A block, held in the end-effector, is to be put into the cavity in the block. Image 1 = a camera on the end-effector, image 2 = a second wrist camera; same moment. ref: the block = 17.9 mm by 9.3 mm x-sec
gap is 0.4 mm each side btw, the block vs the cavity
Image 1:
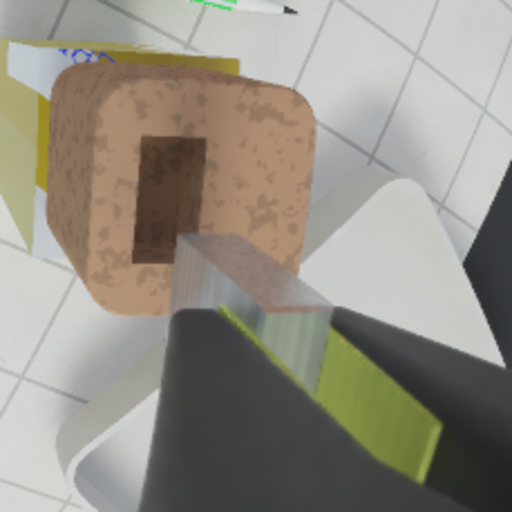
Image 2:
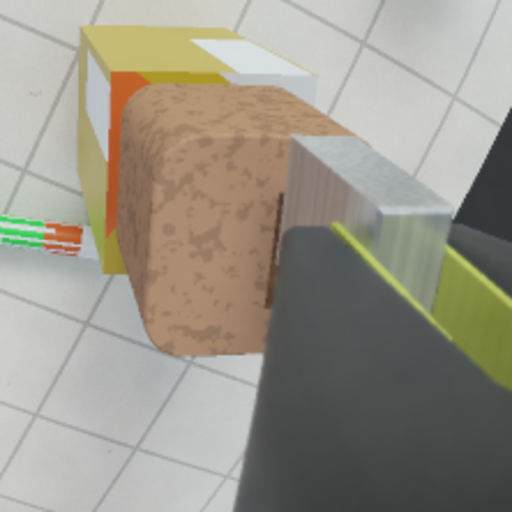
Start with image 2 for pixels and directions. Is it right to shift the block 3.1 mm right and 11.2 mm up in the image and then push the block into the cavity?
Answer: No. That move goes the wrong way. Move the block 3.1 mm right and 11.2 mm down in the image. Then push it straight in.
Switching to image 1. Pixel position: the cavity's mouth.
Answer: [169, 201]
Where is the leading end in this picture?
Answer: [199, 294]
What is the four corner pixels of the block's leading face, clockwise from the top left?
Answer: [179, 236], [233, 236], [217, 348], [165, 350]
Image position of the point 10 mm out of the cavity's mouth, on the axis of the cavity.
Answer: [193, 219]
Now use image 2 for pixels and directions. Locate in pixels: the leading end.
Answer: [313, 199]
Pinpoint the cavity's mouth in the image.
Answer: [303, 251]
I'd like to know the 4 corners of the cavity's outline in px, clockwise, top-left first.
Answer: [279, 192], [342, 191], [324, 306], [264, 308]
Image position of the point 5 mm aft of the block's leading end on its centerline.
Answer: [327, 212]
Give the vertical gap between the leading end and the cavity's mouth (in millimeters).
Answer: 8.2
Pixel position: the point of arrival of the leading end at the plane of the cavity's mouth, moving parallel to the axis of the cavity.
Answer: [294, 179]
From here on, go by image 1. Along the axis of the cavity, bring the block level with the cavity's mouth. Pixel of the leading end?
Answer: [180, 275]
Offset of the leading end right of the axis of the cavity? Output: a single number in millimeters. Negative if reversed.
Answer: 3.1
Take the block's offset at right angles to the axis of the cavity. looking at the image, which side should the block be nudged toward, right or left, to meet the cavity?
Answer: left
